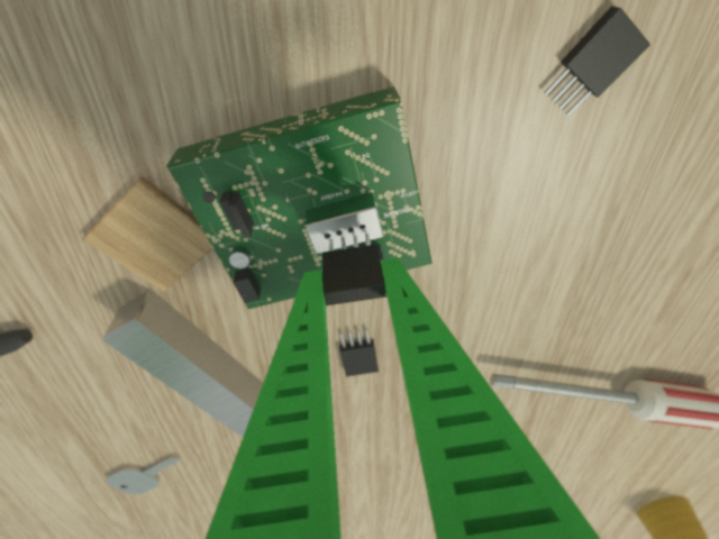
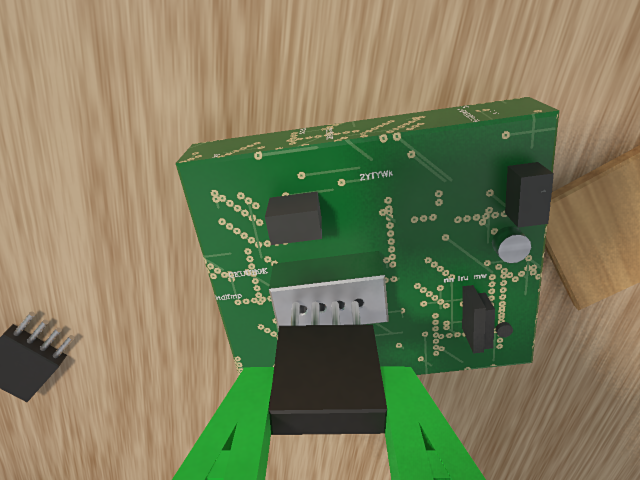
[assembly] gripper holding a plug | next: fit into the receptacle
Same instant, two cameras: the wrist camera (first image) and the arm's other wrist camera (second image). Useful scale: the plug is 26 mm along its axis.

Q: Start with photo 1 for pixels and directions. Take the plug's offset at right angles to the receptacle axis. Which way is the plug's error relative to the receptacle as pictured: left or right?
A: Right
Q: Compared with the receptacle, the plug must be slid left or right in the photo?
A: Left
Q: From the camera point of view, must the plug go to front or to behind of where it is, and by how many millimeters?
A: To front, 1 mm
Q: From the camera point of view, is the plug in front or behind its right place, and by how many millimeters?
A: Behind, 1 mm
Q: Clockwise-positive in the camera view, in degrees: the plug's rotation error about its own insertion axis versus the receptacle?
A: 7°
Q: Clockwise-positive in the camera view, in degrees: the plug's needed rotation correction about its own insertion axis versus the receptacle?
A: -7°
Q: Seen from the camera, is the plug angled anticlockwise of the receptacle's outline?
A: No
